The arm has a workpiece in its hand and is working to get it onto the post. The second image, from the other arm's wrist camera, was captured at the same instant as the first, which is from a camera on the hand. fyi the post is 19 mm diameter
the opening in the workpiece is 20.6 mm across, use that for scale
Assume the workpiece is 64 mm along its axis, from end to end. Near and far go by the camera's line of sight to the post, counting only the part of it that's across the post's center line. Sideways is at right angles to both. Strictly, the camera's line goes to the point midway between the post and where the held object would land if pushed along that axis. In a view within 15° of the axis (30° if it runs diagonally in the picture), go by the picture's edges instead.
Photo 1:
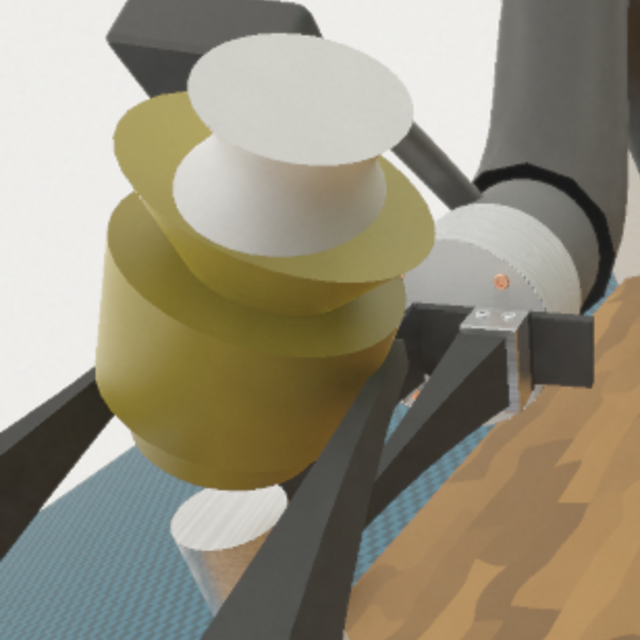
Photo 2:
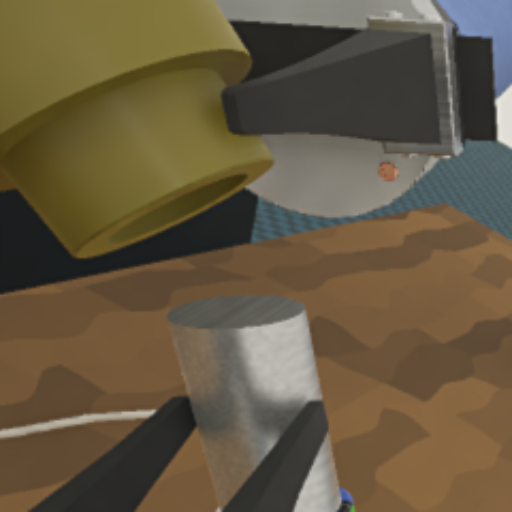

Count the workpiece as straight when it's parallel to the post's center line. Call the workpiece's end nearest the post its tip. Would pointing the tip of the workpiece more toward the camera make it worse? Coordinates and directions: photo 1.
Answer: No

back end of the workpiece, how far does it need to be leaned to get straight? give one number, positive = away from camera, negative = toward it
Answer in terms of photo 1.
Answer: +21°

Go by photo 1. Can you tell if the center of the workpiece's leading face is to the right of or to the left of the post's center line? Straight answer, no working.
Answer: Right

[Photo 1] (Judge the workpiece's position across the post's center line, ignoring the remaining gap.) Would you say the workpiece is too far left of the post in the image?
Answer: No

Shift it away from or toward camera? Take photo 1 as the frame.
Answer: Toward

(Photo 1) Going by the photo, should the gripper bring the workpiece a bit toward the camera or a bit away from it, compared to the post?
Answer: A bit toward the camera, 3 mm.

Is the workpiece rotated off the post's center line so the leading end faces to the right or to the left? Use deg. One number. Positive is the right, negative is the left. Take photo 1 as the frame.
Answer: -20

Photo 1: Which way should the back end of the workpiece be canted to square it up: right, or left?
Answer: It should be canted left.
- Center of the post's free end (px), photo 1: (230, 512)
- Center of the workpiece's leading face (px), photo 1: (229, 425)
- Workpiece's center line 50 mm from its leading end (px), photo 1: (290, 188)
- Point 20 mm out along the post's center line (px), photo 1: (192, 424)
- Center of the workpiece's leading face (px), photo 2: (179, 208)
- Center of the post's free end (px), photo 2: (238, 311)
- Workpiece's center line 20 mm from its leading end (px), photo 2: (68, 57)
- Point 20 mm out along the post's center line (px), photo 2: (205, 171)
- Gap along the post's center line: 16 mm
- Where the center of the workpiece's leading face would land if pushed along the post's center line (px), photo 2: (208, 320)
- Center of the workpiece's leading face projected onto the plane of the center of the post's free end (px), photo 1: (256, 492)

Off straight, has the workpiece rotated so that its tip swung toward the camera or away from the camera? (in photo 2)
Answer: Toward the camera

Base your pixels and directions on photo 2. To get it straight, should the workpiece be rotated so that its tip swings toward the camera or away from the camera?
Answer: Away from the camera
